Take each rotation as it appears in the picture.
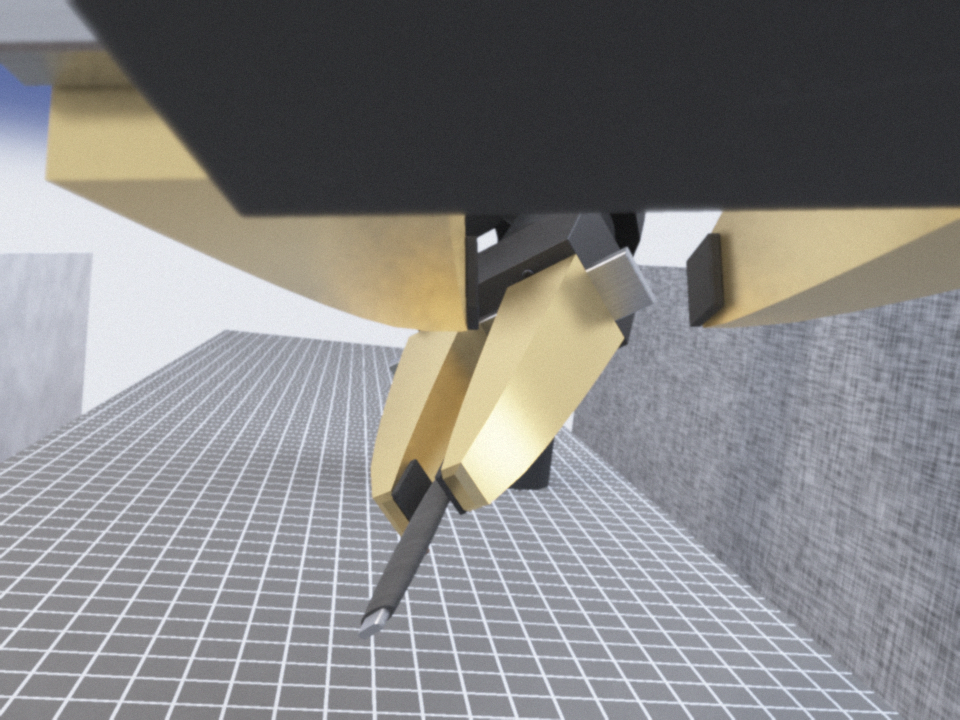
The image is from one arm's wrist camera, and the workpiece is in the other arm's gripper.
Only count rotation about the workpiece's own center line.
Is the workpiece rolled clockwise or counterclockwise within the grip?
Counterclockwise
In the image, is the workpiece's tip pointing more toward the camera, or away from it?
Toward
